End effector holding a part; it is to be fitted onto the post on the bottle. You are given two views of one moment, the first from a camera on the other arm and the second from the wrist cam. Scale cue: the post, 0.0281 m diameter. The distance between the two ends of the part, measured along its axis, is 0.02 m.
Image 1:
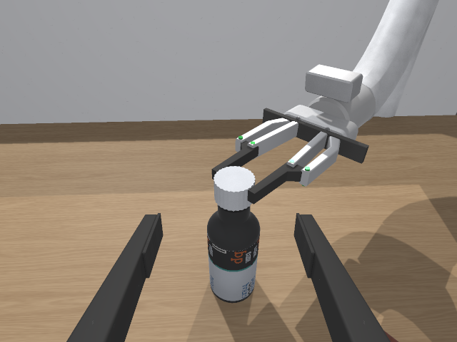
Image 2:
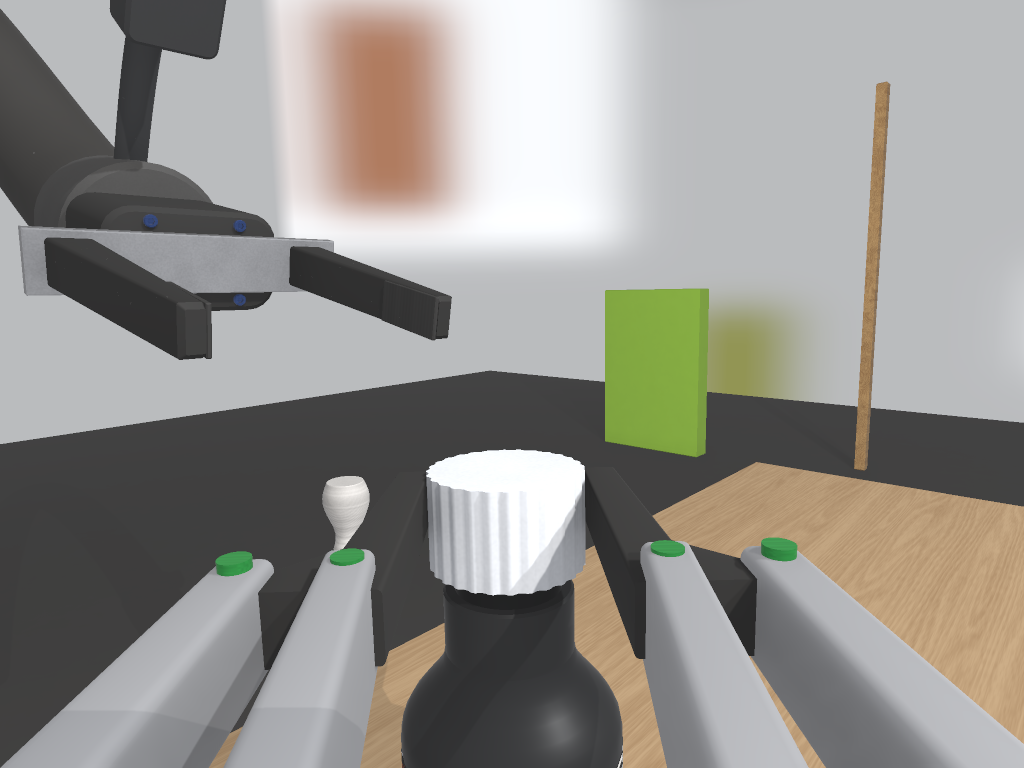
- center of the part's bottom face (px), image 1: (234, 197)
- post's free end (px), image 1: (234, 201)
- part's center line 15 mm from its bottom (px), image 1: (234, 183)
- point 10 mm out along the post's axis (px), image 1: (234, 192)
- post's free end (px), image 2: (508, 583)
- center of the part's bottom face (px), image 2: (507, 559)
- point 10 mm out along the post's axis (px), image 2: (507, 539)
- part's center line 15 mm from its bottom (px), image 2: (506, 491)
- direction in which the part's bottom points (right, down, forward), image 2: [0.02, 0.99, 0.14]
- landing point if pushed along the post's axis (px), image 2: (508, 583)
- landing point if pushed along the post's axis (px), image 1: (234, 201)

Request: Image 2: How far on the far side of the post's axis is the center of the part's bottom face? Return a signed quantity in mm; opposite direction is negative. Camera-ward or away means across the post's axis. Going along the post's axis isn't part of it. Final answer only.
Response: 0.1

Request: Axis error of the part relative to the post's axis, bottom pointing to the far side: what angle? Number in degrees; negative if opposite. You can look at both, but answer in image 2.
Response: 0

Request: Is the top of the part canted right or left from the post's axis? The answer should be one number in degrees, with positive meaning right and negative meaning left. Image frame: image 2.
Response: 0
